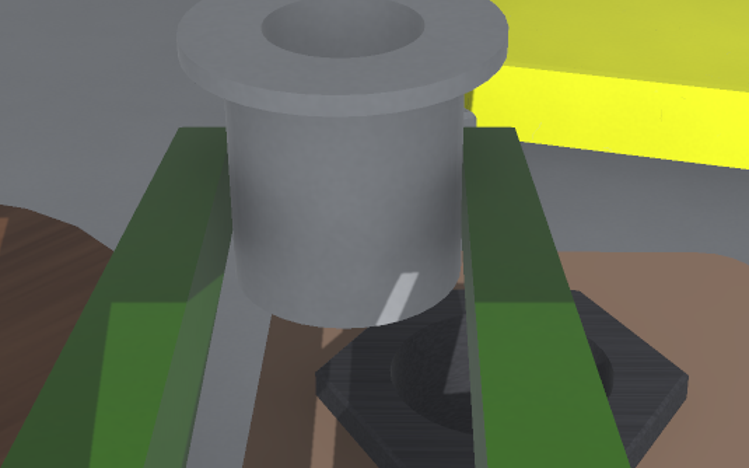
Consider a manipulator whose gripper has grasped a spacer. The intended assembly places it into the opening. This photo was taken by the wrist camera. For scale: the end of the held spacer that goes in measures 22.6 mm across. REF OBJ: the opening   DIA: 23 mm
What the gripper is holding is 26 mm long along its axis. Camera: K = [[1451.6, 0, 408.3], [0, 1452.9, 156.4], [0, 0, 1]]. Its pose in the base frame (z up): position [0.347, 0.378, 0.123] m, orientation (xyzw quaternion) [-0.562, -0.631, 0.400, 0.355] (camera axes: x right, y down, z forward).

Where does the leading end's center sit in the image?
(348, 264)
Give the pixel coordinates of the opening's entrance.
(501, 370)
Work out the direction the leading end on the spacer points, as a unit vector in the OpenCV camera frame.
[0.00, 0.89, 0.46]
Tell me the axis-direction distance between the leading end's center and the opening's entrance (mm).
11.7
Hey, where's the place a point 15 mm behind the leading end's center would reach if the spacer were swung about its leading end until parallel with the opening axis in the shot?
(345, 128)
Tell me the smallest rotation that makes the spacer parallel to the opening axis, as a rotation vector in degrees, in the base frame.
[0, -2, 0]
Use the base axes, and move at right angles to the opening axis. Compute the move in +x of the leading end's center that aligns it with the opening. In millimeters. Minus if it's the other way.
-0.3
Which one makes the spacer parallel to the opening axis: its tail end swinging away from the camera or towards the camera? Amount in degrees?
2° away
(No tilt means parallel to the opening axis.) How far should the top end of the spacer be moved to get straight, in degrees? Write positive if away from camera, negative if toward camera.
+2°
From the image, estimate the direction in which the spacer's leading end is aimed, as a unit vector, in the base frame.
[-0.04, -0.01, -1.00]
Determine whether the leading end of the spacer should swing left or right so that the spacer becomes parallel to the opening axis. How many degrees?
0°
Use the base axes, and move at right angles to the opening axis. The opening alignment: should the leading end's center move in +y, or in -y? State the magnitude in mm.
15.7 mm +y
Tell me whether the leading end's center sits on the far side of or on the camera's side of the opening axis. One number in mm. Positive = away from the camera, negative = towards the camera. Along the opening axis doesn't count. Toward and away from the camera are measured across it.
1.3
